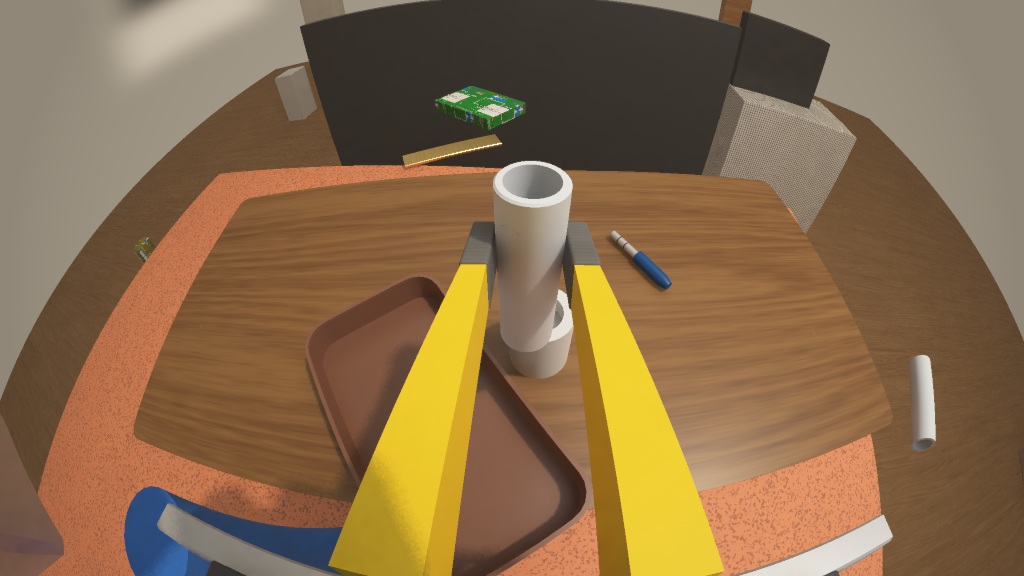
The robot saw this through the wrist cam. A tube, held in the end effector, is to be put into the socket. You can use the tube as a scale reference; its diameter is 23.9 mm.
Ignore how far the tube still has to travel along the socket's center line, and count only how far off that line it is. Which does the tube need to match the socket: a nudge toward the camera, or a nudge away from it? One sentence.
It needs a nudge away from the camera.

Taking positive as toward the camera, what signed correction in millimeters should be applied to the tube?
-20.8 mm

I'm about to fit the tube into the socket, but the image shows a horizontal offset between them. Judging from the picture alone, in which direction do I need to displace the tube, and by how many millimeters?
Right, 7.1 mm.

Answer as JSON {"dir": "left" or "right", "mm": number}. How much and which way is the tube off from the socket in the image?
{"dir": "left", "mm": 7.1}

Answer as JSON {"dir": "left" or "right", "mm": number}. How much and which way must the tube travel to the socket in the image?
{"dir": "right", "mm": 7.1}
